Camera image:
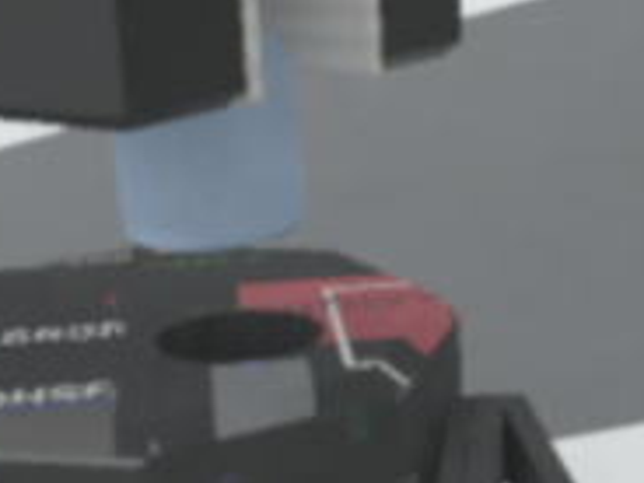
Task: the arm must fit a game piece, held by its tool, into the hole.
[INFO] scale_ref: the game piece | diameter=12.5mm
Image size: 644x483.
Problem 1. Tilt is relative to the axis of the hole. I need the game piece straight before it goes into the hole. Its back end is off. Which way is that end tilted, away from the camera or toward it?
Toward the camera.

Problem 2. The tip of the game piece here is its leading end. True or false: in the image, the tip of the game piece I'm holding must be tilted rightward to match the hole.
False

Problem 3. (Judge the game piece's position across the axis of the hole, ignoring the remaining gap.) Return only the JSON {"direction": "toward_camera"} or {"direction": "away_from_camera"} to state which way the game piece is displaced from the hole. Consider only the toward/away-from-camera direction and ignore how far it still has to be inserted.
{"direction": "toward_camera"}

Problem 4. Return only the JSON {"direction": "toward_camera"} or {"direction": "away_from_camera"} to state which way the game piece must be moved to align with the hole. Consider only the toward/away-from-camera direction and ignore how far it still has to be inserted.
{"direction": "away_from_camera"}

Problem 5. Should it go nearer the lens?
No

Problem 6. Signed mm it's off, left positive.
1.0 mm
